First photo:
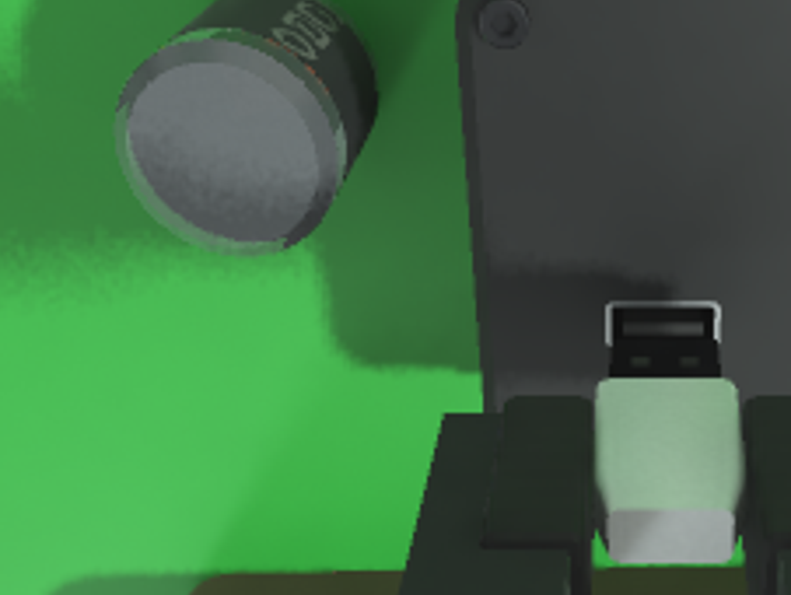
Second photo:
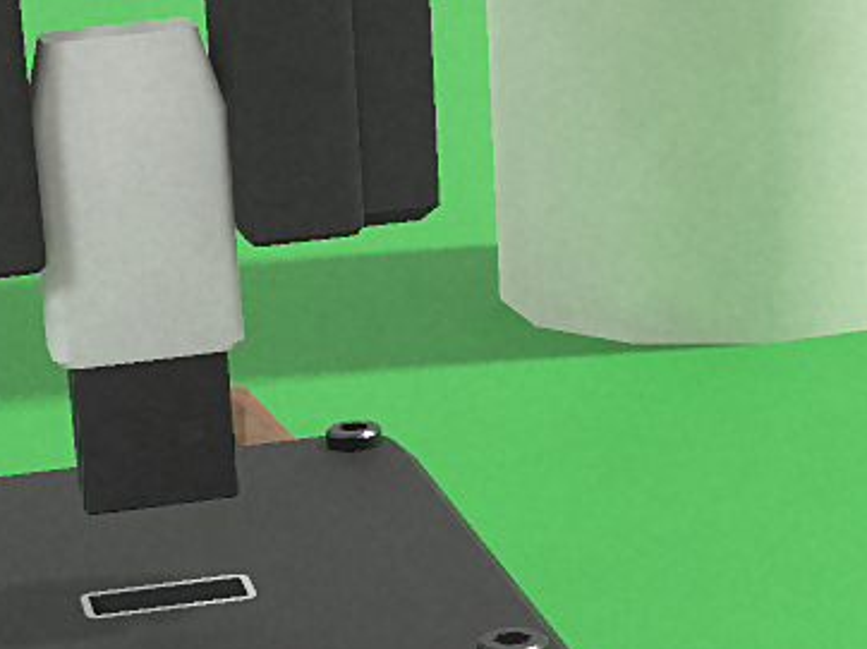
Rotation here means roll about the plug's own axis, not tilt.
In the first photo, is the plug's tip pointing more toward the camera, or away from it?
away
